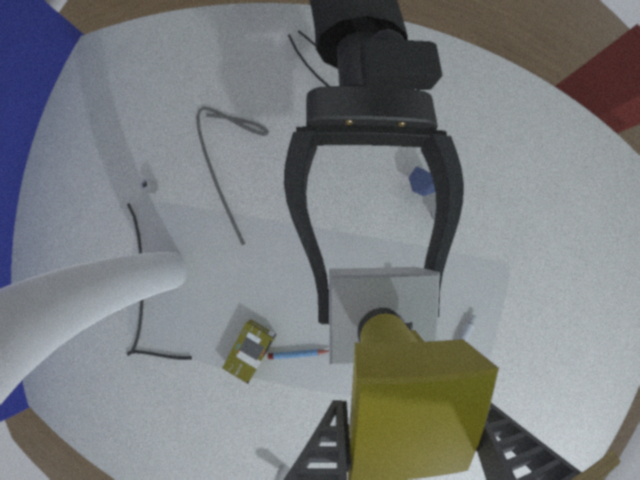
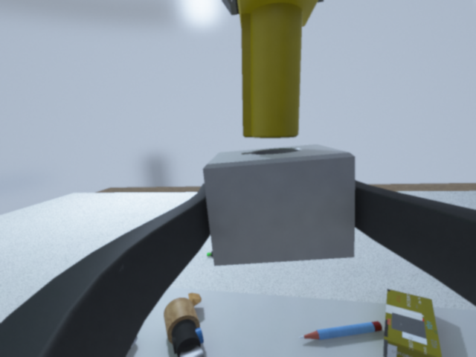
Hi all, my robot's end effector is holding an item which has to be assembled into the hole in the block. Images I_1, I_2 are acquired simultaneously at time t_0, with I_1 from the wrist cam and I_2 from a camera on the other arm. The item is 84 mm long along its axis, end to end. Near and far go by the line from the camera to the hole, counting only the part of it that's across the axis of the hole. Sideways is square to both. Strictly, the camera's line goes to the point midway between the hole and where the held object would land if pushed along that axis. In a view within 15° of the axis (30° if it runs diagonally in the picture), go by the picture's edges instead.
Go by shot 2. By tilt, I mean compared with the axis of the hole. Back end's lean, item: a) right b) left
a
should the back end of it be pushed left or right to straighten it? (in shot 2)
left
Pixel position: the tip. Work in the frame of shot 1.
(383, 335)
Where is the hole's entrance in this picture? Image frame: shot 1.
(381, 331)
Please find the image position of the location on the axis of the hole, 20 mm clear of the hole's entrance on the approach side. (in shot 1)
(389, 343)
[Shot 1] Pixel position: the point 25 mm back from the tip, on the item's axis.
(390, 353)
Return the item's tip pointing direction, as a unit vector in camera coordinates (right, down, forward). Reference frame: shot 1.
[0.10, 0.03, 0.99]
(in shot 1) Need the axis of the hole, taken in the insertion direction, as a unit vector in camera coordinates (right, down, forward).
[0.03, 0.02, 1.00]
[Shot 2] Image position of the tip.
(274, 137)
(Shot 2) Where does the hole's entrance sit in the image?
(275, 150)
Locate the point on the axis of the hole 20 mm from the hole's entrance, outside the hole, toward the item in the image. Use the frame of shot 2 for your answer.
(272, 112)
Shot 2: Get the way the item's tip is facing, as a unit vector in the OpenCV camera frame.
[0.02, 0.98, 0.21]
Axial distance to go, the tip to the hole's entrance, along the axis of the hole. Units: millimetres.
7.3 mm
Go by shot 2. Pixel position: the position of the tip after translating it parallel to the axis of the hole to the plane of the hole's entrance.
(275, 150)
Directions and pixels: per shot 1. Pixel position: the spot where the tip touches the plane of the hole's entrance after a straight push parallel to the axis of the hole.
(381, 331)
